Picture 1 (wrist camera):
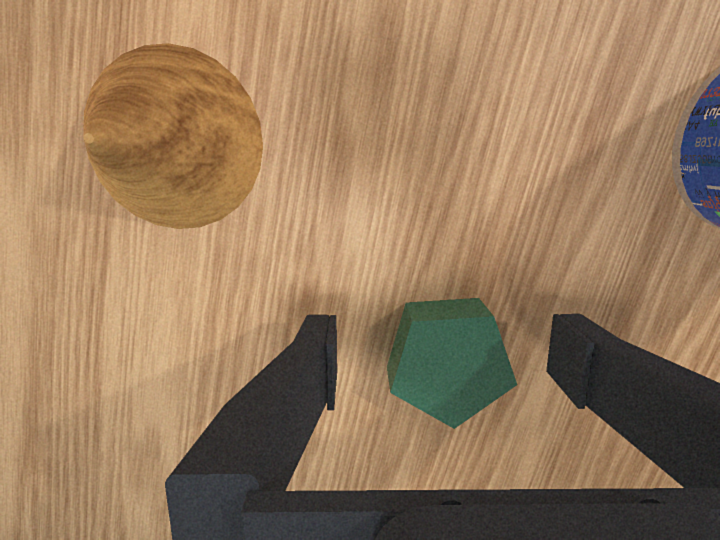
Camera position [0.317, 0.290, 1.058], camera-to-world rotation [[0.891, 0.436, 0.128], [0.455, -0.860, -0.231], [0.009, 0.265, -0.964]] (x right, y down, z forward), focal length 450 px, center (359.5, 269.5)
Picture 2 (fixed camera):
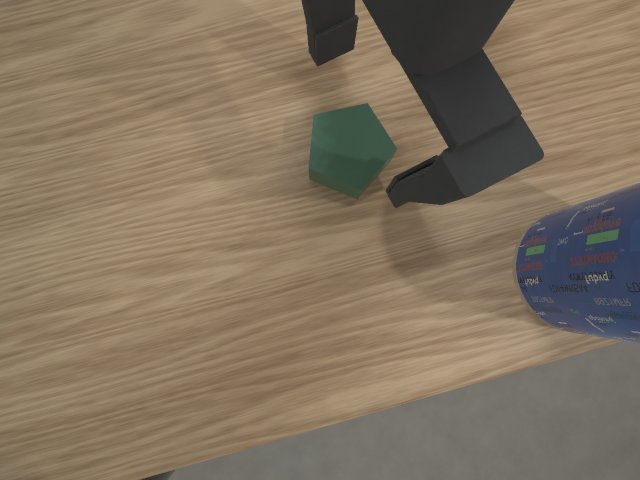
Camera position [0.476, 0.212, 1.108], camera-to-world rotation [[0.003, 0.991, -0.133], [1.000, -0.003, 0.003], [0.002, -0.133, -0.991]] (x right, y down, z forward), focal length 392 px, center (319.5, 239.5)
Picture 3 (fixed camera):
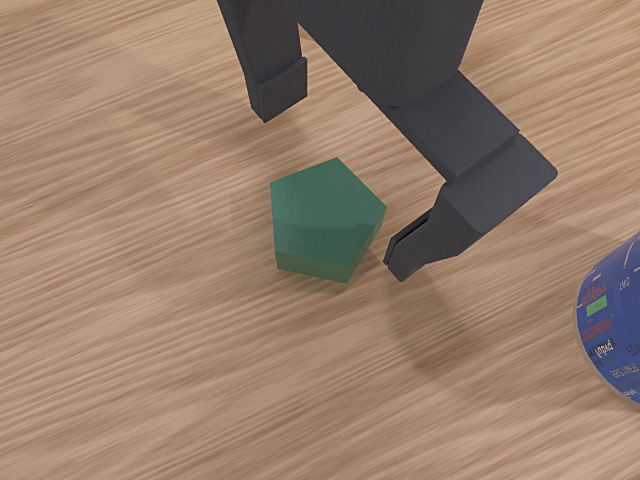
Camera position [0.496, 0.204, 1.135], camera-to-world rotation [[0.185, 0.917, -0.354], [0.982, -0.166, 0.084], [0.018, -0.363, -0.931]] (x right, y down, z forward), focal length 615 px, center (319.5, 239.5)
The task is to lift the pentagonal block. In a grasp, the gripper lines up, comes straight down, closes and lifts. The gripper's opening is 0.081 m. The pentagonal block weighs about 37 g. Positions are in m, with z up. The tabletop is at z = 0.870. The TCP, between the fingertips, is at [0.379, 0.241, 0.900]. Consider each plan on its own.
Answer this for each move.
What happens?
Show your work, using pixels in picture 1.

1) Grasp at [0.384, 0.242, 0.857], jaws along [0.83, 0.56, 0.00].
Open fingertips: [352, 318] and [523, 297]
Their height above the table: -0.013 m
Way in: a finger hits the table at [536, 281].
Answer: A finger hits the table on the way in.

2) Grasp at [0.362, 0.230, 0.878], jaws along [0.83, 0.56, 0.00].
Open fingertips: [292, 336] and [480, 313]
Their height above the table: 0.008 m
Way in: a finger hits the pentagonal block at [493, 315].
Answer: A finger hits the pentagonal block on the way in.

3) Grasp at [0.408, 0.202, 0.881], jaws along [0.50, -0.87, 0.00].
Open fingertips: [448, 339] and [447, 497]
Their height above the table: 0.011 m
Way in: a finger hits the pentagonal block at [424, 347].
Answer: A finger hits the pentagonal block on the way in.

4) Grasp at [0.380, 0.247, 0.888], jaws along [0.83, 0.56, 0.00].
Open fingertips: [348, 331] and [548, 307]
Their height above the table: 0.018 m
Way in: clear.
The fingers overlap it by 0.005 m from their tips.
Width at the pads: 0.040 m
Once gripped, the pads press on it about 20° from head-on.
Weight: about 37 g
Center of mass: [448, 357], 0.016 m horizontally from the middle of where it's gripped
The pads can hold that.
Answer: It's held firmly, and lifts cleanly.

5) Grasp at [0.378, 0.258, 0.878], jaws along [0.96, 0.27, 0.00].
Open fingertips: [357, 268] and [543, 304]
Their height above the table: 0.008 m
Way in: clear.
The fingers overlap it by 0.015 m from their tips.
They meet a corner or a slope.
That's too steep for friction to hold.
Answer: It slips out as the fingers close.

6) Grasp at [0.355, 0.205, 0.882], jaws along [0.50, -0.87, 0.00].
Open fingertips: [339, 280] and [350, 451]
Their height above the table: 0.012 m
Way in: clear.
Between the pads: nothing. They close 0.007 m to the side of it.
Answer: The fingers miss it, and close on air.
